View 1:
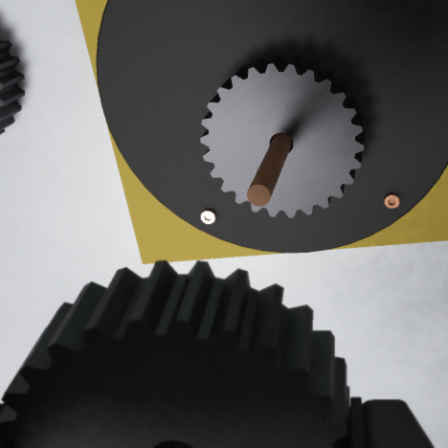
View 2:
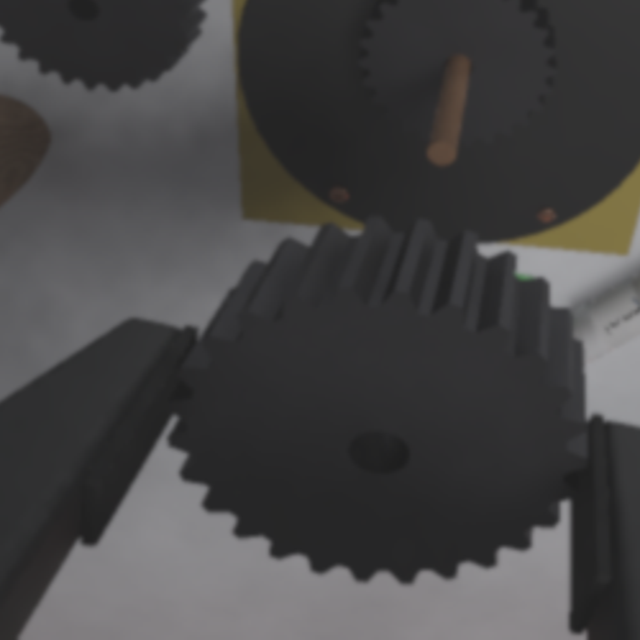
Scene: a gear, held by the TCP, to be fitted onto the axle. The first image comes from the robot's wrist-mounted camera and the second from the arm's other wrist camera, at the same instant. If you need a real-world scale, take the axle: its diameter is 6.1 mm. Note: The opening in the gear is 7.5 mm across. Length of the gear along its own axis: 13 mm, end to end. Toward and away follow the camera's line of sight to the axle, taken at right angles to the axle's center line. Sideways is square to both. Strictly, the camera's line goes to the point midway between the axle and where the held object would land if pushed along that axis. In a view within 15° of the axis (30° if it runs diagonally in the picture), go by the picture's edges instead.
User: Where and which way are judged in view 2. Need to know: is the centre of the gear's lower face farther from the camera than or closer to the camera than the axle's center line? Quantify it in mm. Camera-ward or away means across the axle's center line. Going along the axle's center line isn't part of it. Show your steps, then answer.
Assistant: View 2: leading end at [402, 368], axle at [441, 153]
View 1: leading end at [194, 388], axle at [258, 195]
Let g be the gap along the axis, d the offset away from view 2's camera, and s the offset to the right in view 2
s ≈ 0.2 mm
In view 2 it looks 29.7 mm out along the axis: 0.62 g + 0.79 d = 29.7
In view 1 it looks 32.9 mm out along the axis: 0.47 g - 0.78 d + 0.41 s = 32.9
Solving: g = 57.4 mm, d = -7.5 mm
=> 7.5 mm closer

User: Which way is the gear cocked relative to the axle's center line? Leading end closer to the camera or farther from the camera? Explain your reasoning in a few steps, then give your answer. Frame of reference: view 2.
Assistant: Leading end at [402, 368]
10 mm back along its center line: [384, 433]
If it were straight, that would be at [388, 438]
The difference has a component of 4.0 px closer to the camera
At about 4.97 px/mm, that's 4.0 / 4.97 = 0.8 mm
Its back end leans asin(0.8 / 10) = 5° that way, so its leading end points farther from the camera
=> farther
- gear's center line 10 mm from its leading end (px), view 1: [179, 442]
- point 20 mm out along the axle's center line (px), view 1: [241, 235]
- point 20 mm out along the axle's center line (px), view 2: [429, 218]
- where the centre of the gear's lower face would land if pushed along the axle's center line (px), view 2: [447, 126]
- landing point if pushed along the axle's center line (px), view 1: [260, 221]

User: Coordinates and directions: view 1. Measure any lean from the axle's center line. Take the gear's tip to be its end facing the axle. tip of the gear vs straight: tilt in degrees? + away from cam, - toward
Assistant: -2°

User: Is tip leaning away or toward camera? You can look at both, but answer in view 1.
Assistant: toward
